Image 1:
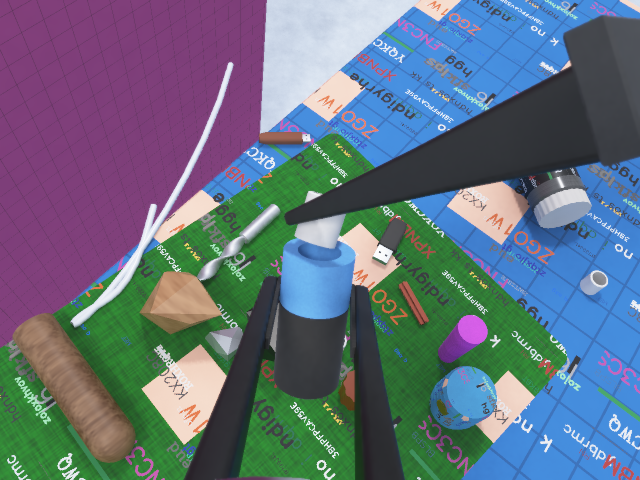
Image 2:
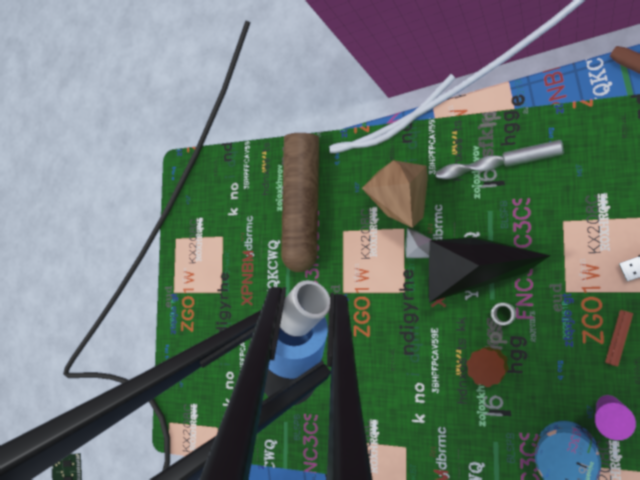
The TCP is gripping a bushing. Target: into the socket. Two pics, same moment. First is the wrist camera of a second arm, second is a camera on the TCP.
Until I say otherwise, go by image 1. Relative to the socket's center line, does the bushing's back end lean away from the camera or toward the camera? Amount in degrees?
16° away
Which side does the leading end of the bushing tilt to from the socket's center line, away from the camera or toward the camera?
Toward
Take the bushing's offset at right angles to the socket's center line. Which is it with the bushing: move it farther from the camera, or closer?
Move it closer to the camera, 1.6 mm.
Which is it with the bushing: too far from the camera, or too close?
Too far from the camera, 1.6 mm.
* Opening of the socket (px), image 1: x=319, y=251
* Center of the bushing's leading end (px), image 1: x=314, y=241
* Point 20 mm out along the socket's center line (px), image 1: x=325, y=195
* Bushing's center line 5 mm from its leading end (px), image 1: x=319, y=227
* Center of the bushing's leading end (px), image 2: x=294, y=317
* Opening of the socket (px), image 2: x=294, y=327
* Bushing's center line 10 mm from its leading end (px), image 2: x=305, y=306
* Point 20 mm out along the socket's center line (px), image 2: x=296, y=301
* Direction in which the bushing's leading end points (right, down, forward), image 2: [-0.42, 0.51, 0.76]
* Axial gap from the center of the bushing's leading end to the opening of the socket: 2.6 mm
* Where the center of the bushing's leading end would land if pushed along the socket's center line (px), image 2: x=294, y=320
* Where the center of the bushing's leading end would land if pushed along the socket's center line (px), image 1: x=313, y=248
